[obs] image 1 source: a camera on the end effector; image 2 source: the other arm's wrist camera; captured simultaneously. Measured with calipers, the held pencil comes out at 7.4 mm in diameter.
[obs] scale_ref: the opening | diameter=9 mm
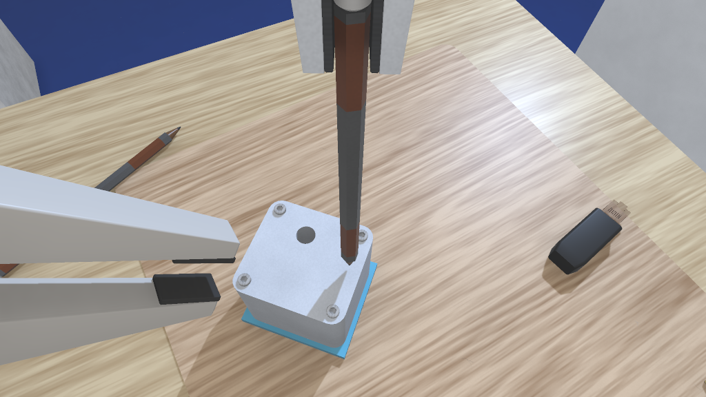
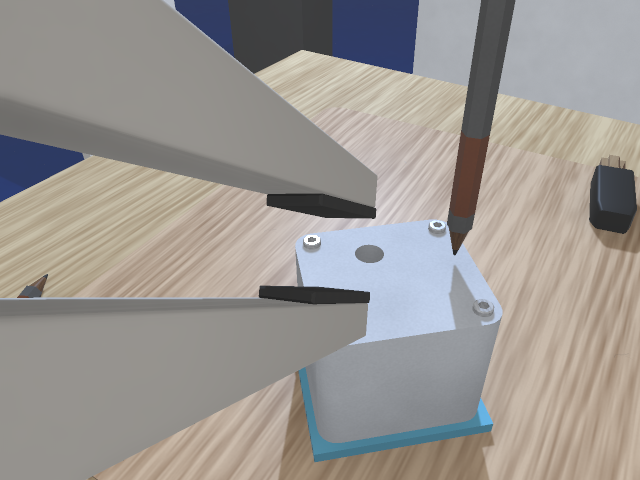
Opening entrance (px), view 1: [305, 235]
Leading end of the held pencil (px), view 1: [349, 264]
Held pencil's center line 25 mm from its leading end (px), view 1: [349, 240]
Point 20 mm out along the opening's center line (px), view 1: [302, 214]
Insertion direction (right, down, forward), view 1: [-0.01, 0.51, 0.86]
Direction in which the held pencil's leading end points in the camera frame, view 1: [-0.01, 0.51, 0.86]
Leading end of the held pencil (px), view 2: [454, 254]
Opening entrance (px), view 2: [369, 253]
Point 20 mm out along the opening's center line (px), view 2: [372, 200]
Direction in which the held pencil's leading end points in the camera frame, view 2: [0.01, 0.79, 0.61]
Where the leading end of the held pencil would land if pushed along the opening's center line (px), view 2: [453, 260]
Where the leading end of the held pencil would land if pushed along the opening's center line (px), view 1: [349, 266]
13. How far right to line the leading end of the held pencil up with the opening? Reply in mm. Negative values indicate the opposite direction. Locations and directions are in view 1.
-18.5
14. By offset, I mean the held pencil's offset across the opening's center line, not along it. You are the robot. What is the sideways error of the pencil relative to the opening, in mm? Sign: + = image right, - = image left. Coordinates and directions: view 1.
+18.5 mm
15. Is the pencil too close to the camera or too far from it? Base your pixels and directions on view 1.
Too close
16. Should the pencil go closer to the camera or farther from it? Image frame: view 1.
Farther
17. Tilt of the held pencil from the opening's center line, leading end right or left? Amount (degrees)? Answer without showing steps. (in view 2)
0°
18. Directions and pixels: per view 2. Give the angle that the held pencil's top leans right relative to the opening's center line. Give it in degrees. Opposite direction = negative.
0
